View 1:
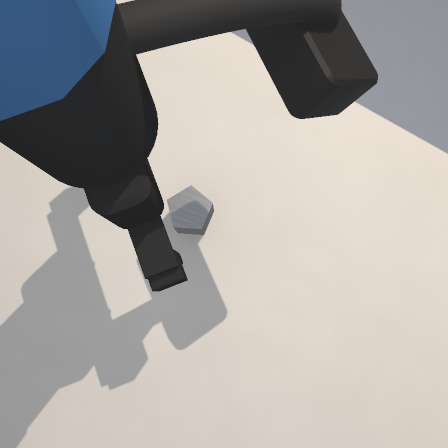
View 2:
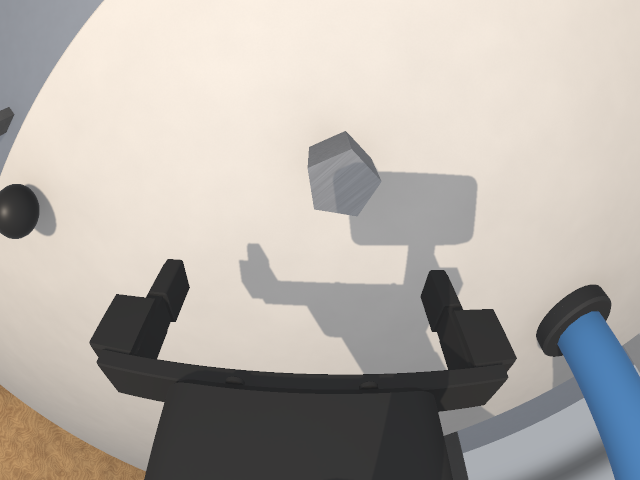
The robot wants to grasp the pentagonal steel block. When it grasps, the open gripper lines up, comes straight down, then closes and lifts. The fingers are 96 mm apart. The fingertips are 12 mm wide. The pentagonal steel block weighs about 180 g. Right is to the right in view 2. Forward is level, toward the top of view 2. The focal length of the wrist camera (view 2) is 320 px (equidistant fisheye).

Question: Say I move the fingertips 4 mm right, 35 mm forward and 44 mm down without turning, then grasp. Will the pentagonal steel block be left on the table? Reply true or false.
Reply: true

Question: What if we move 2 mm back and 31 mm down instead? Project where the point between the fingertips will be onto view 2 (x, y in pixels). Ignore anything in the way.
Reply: (307, 239)

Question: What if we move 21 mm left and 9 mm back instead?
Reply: (255, 297)

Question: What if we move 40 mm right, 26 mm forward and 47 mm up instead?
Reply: (467, 328)

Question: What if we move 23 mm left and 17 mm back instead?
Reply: (251, 310)

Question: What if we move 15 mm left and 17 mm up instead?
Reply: (261, 313)

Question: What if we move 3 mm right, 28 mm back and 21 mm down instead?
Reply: (313, 294)

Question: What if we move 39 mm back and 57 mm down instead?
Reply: (309, 264)

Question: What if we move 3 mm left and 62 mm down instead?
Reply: (302, 203)
